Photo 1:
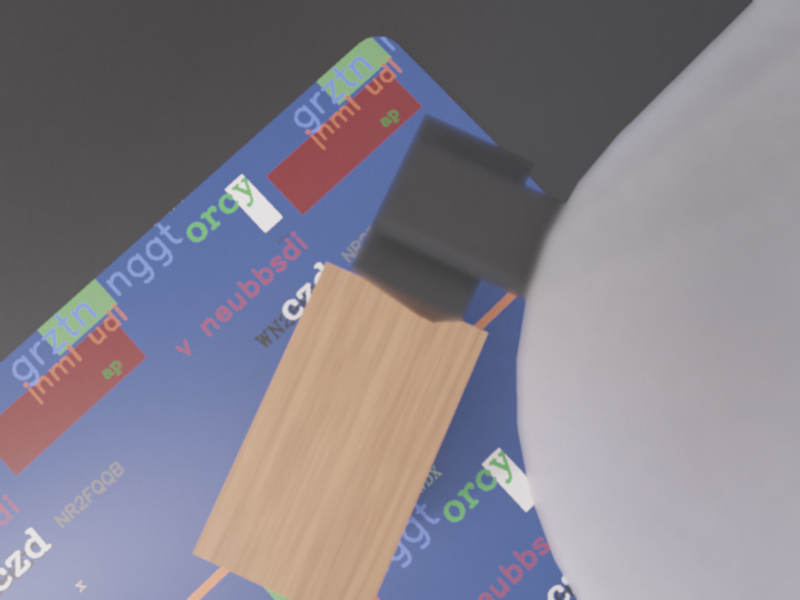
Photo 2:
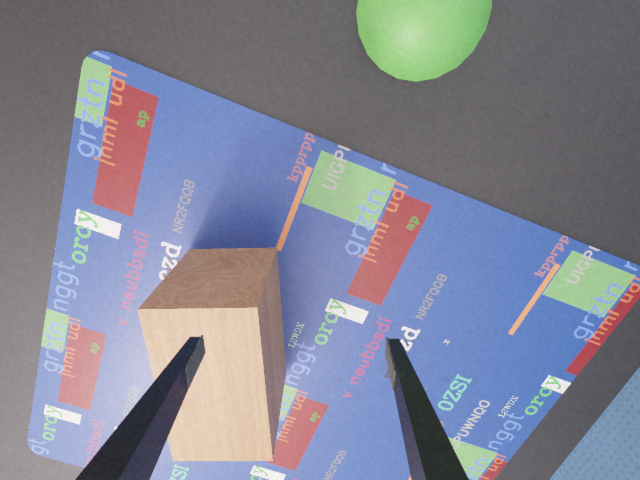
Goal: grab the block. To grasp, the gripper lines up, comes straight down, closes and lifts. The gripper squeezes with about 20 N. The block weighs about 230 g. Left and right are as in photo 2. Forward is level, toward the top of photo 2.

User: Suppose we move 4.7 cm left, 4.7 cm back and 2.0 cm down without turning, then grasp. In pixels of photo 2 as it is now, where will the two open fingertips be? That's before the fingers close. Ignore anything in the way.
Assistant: (132, 397) and (278, 399)

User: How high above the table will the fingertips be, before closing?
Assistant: 7.6 cm

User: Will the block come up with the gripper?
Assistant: No
